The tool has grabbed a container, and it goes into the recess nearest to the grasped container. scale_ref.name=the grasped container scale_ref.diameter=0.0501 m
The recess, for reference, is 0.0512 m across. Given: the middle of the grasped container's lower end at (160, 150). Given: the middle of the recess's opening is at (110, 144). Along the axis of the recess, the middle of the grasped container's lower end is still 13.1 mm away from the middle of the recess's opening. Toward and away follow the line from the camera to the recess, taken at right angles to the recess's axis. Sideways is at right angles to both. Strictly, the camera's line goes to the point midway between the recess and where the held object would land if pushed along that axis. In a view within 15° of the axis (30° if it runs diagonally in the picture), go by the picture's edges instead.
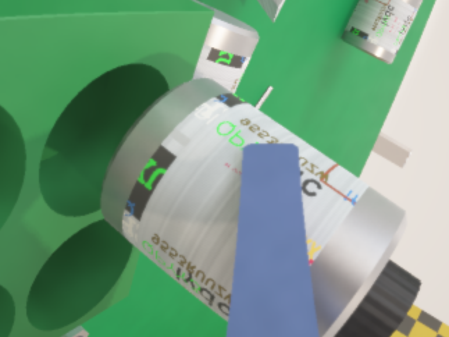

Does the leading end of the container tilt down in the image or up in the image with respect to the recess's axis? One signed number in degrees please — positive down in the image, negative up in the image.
-2
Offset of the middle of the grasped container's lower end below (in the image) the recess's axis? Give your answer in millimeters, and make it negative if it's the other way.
-7.1
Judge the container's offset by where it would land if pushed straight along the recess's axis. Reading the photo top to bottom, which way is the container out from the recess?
Toward the top
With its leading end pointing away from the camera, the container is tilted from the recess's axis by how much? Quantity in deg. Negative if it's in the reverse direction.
-6
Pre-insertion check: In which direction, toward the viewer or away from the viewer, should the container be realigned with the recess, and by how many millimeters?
Toward the viewer, 3.1 mm
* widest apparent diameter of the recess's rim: 175 px
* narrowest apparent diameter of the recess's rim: 101 px
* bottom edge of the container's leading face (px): (111, 214)
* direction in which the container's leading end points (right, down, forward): [-0.80, -0.55, 0.25]
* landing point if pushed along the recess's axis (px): (129, 127)
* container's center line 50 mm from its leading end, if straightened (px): (306, 250)
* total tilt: 7°
